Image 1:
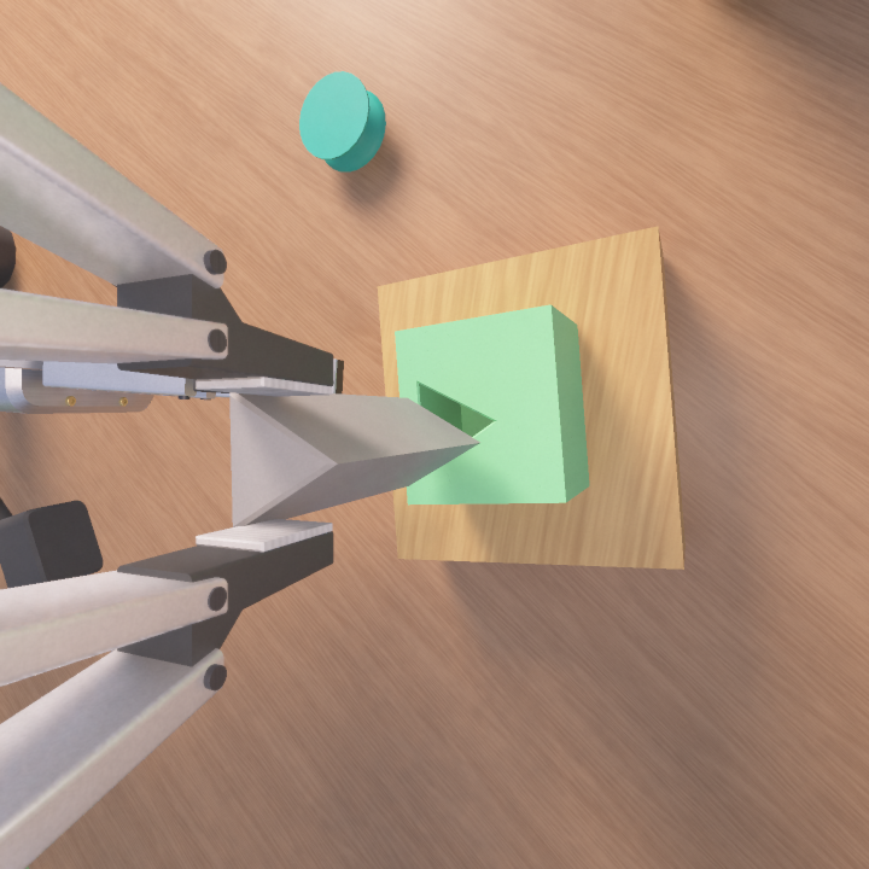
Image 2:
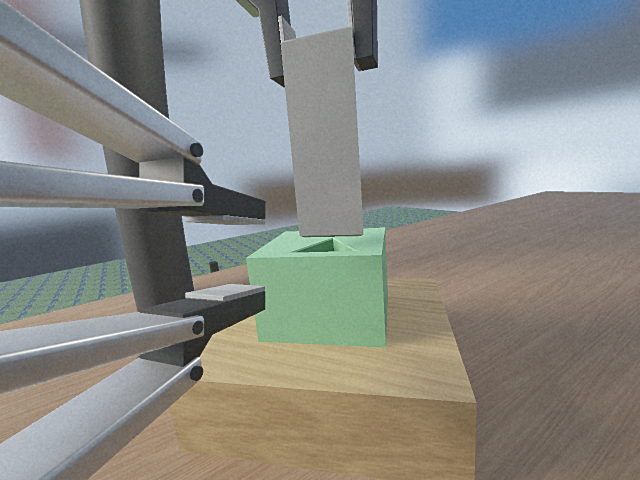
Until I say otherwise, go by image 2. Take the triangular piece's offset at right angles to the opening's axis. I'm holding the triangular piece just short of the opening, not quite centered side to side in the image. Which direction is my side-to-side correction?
Leftward.
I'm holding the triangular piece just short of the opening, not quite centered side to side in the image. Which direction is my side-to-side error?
Rightward.
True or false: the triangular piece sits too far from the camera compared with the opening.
False
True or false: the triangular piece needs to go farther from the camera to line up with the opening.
True
